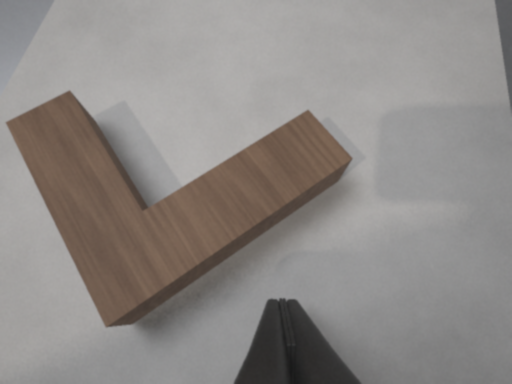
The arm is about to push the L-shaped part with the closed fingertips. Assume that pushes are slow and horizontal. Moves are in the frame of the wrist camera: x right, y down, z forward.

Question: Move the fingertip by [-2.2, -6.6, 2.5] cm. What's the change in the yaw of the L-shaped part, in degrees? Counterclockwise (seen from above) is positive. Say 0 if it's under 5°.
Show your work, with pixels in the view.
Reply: The push goes from [281, 319] to [230, 157].
In the view, it goes mostly up.
The center of mass is at [168, 198].
The push's line passes right of the center of mass.
Pushing up, right of the center of mass, turns it counterclockwise.
Answer: 31
